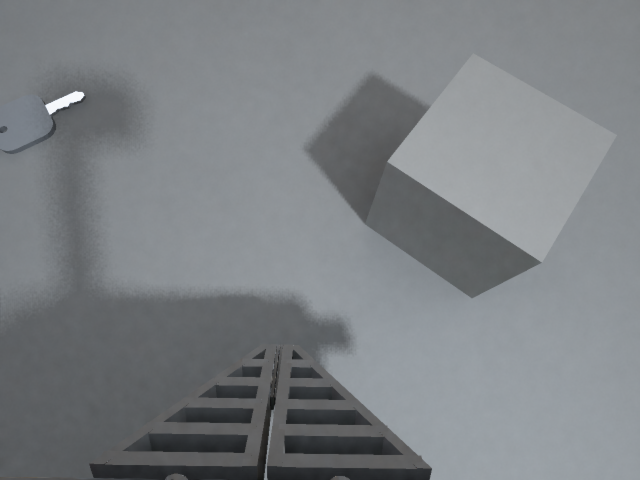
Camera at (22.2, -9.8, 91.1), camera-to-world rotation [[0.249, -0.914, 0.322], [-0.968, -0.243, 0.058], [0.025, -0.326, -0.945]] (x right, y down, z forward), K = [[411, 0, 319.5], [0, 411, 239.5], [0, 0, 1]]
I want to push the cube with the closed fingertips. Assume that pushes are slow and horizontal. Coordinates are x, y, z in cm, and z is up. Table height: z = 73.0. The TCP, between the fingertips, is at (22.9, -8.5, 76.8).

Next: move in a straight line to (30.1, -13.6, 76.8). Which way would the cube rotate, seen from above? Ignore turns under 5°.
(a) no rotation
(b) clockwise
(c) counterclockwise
a
